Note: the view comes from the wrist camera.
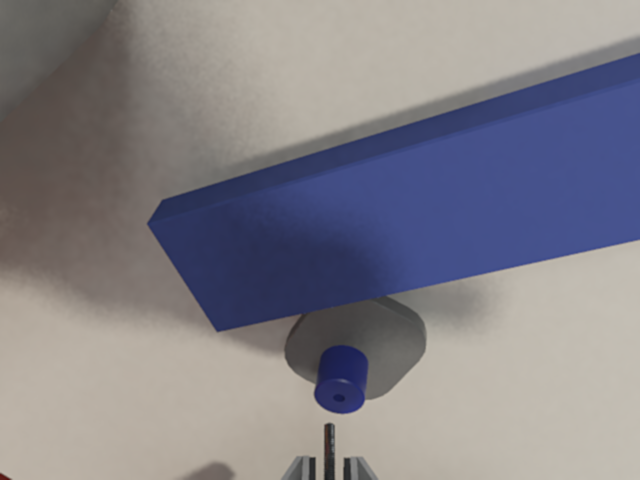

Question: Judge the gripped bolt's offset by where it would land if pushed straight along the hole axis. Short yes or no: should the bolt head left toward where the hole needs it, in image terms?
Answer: No
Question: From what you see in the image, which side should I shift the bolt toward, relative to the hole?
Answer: The right
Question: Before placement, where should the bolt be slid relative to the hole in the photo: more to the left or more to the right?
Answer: It should be slid more to the right.
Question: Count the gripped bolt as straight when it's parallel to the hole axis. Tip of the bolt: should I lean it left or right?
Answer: Right.
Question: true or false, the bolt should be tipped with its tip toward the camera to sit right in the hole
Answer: false
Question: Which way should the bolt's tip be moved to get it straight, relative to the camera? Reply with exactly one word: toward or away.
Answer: away
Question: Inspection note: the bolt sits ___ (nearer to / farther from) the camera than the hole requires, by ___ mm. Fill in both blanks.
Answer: Farther from, 3 mm
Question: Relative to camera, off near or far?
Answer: Far
